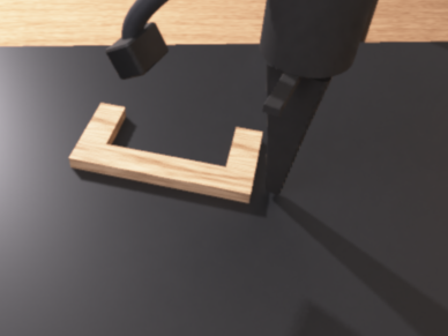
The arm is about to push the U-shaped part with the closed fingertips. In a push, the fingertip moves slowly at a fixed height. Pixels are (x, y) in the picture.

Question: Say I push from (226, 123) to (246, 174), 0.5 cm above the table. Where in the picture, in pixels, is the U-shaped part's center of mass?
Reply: (165, 157)

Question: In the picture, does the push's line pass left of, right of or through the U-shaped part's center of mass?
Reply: Right of it

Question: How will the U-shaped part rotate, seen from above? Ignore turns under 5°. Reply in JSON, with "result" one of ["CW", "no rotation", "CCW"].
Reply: {"result": "CW"}
